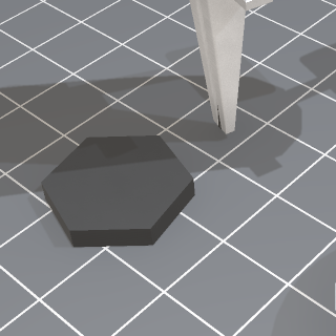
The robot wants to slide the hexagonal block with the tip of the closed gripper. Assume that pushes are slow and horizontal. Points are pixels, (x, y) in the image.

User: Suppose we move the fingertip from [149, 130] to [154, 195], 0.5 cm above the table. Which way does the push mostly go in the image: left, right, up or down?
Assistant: down

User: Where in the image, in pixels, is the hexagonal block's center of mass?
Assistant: [118, 188]

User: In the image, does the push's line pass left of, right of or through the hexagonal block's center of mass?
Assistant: Right of it

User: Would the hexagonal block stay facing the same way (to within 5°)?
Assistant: No
